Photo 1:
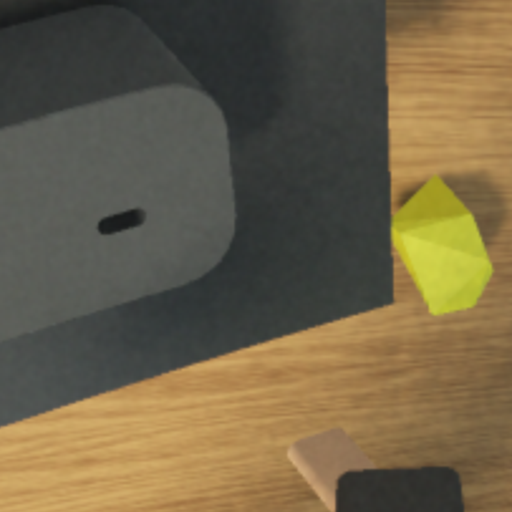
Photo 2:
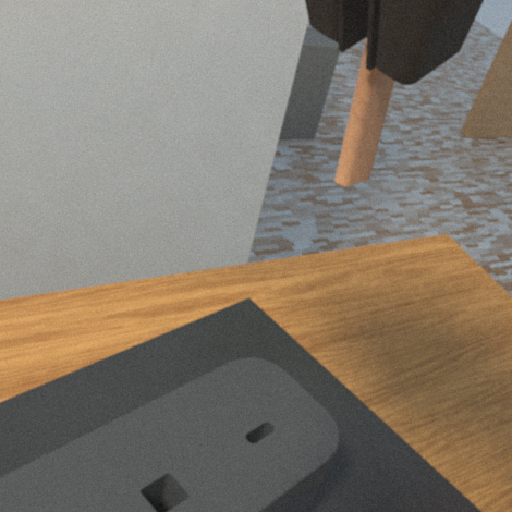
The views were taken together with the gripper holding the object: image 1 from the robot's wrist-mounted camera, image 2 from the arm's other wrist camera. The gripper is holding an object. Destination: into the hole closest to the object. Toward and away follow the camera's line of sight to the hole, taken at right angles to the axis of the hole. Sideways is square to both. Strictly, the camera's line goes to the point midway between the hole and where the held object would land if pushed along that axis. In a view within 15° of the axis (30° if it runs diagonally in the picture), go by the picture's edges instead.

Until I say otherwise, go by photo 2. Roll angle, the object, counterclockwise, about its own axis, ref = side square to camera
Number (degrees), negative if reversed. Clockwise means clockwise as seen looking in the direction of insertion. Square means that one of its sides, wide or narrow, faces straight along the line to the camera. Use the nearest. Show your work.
Across its tip, its midline runs from (345, 175) to (358, 183)
Square to the camera, that would run from (343, 177) to (360, 181)
So it's rolled about 34° clockwise
=> -34
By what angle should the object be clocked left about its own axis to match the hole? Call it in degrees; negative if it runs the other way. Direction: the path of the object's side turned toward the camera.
1
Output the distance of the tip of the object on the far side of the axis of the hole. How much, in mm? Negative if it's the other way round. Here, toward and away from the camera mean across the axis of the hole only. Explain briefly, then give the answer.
Photo 2: tip at (352, 179), hole at (260, 432)
Photo 1: tip at (317, 444), hole at (122, 221)
Let g be the gap along the axis, d the offset away from photo 2's camera, and s the offset to the right in photo 2
s ≈ 0.4 mm
In photo 2 it looks 43.6 mm out along the axis: 0.61 g + 0.79 d = 43.6
In photo 1 it looks 4.6 mm across the axis (right is positive): 0.98 d + 0.2 s = 4.6
Solving: g = 65.5 mm, d = 4.6 mm
=> 4.6
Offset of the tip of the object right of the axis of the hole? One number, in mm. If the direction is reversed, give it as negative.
0.4
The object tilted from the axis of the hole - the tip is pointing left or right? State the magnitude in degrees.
right, 5°
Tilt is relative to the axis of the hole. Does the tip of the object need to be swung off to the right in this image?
No.
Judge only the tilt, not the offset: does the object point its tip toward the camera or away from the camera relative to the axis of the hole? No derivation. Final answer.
toward
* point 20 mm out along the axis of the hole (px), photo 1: (163, 284)
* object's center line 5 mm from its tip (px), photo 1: (334, 465)
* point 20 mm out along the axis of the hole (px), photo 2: (280, 375)
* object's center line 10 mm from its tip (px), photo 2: (366, 120)
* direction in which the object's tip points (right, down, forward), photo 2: [-0.23, 0.78, 0.59]
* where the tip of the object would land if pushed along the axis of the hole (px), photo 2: (267, 418)
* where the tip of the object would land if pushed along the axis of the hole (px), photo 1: (145, 202)
